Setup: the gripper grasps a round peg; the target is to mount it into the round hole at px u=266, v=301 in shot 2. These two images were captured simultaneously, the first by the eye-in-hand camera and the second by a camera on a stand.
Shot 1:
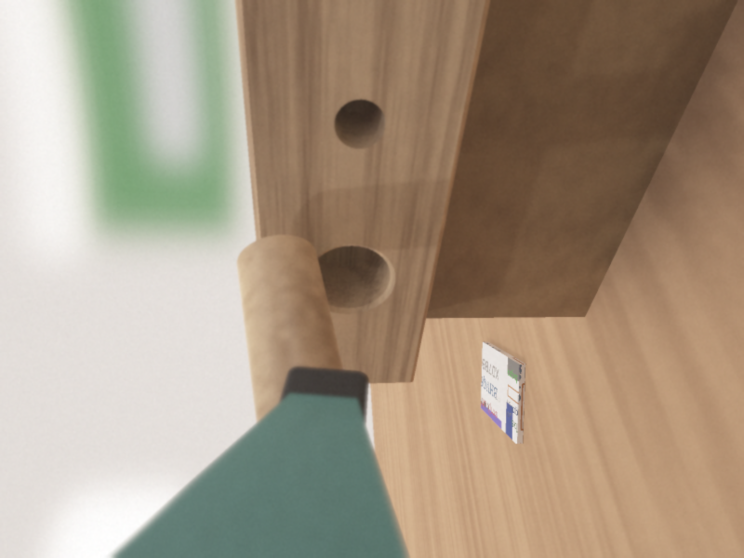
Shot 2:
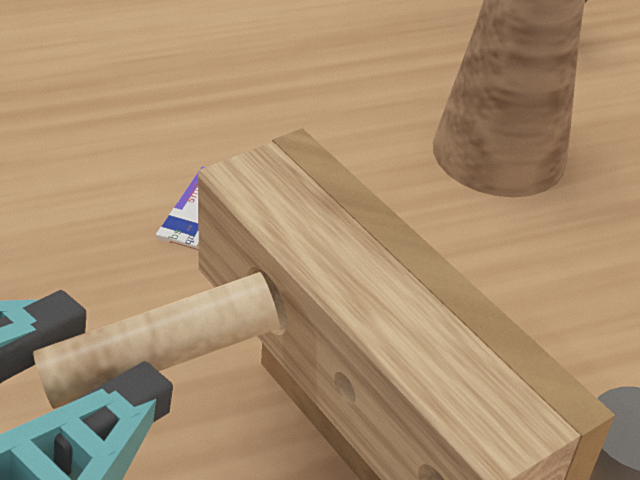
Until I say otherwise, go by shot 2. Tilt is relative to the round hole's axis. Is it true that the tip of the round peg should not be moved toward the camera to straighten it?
Yes

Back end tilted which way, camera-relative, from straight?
Away from the camera.

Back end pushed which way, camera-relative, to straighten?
Toward the camera.

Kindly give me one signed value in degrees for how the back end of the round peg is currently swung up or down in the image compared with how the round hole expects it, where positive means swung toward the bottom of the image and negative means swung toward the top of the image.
-5°

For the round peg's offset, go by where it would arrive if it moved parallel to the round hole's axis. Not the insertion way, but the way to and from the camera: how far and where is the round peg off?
13 mm too close to the camera

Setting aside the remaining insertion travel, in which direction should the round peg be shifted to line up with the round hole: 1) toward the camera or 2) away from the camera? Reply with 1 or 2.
2
